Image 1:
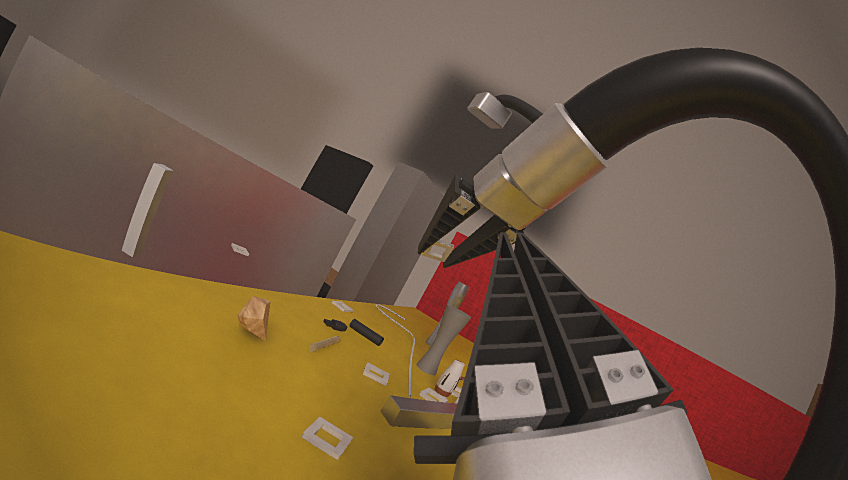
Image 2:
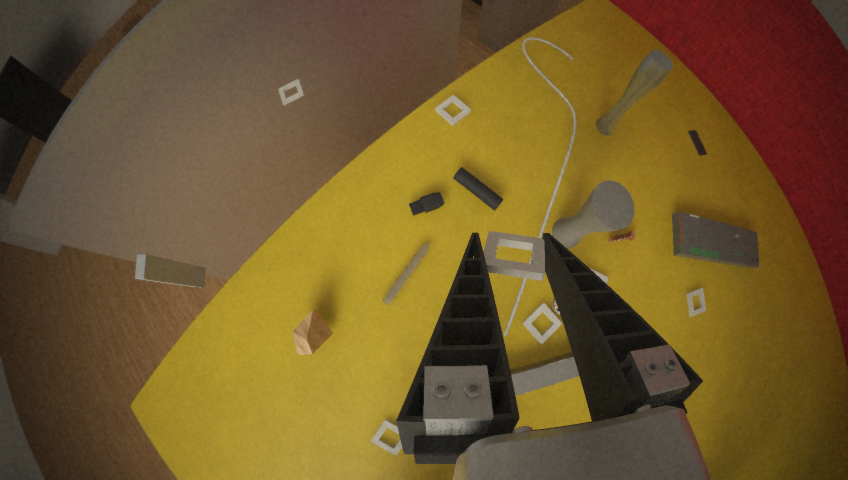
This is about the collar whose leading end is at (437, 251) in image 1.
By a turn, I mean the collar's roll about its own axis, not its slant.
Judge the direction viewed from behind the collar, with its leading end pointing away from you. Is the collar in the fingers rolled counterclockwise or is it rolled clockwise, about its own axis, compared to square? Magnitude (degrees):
clockwise, 15 deg

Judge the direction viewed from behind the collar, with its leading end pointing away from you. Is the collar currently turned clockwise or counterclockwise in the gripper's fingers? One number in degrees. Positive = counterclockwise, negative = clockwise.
-15
